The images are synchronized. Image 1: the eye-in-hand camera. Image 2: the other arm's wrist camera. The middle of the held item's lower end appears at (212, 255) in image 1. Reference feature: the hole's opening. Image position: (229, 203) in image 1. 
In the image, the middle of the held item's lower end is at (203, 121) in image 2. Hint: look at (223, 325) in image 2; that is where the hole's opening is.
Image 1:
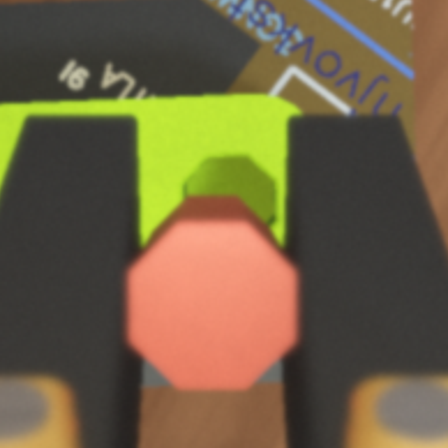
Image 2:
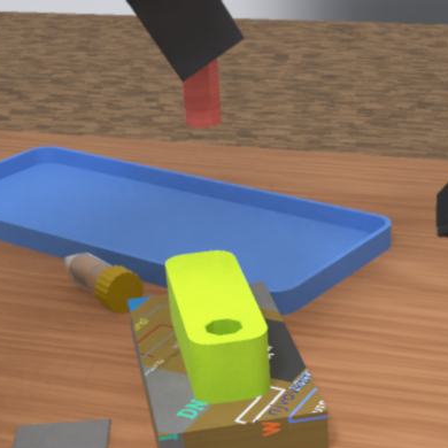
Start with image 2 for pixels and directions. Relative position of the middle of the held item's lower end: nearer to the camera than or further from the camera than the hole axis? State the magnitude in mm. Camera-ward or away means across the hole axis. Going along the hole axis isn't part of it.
0 mm
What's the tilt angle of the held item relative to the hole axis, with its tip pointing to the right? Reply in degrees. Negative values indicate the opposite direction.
0
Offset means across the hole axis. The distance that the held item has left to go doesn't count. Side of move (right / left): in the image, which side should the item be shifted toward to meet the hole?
Right
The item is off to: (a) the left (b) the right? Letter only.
a
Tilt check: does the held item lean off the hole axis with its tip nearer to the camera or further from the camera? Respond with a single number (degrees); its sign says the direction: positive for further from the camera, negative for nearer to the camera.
1
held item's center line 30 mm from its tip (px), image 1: (212, 293)
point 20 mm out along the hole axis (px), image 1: (226, 212)
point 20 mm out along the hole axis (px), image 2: (218, 267)
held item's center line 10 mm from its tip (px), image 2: (200, 86)
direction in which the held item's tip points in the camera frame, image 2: [0.04, 0.83, 0.56]
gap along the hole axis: 65 mm
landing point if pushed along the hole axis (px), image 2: (220, 325)
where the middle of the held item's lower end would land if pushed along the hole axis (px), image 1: (224, 211)
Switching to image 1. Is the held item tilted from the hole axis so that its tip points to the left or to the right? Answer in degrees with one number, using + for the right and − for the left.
-1
